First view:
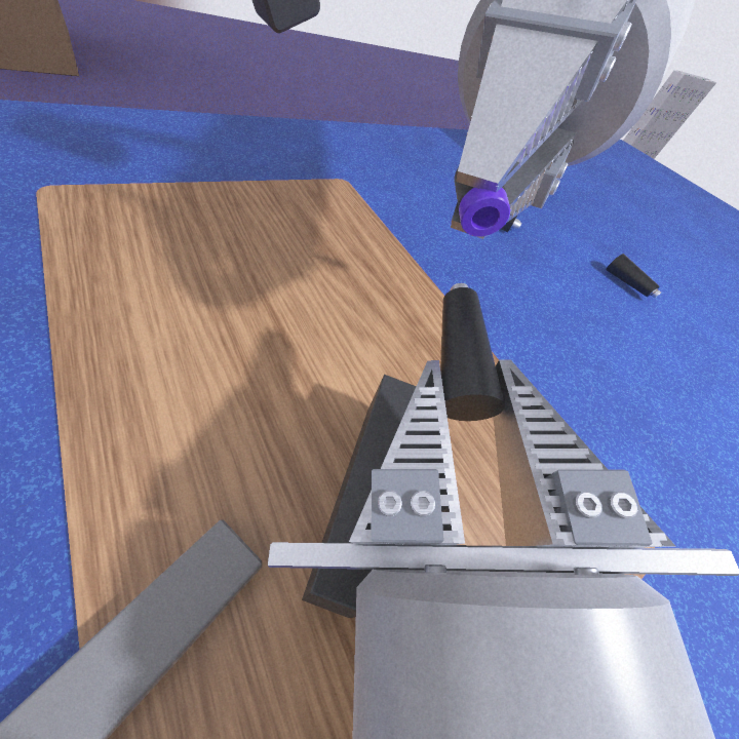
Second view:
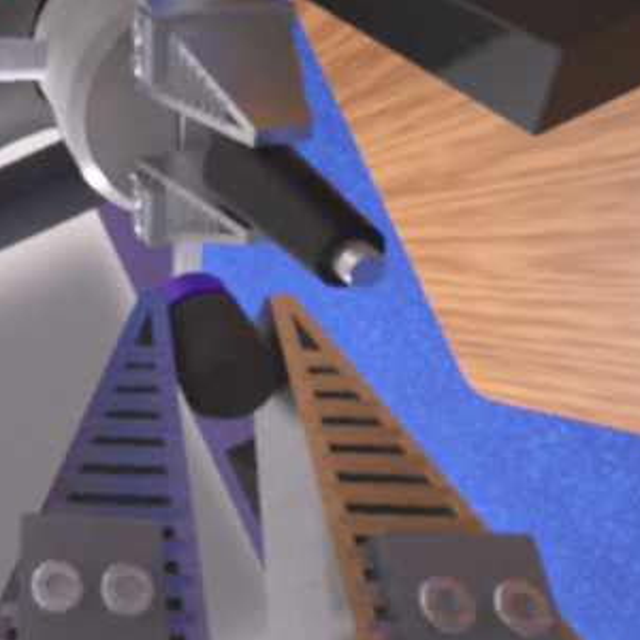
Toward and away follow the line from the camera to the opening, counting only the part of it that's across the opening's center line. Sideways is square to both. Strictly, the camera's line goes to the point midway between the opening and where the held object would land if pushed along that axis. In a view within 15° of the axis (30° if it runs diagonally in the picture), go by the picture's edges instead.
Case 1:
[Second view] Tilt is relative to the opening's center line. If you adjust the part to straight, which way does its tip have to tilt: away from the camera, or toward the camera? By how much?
Toward the camera, 4 degrees

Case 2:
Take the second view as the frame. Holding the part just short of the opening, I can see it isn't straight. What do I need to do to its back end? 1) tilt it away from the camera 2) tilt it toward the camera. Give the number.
1

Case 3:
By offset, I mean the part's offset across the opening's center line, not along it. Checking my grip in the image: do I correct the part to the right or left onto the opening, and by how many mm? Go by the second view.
Left, 27.8 mm

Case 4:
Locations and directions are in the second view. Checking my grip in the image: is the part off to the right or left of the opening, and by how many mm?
Right, 27.8 mm
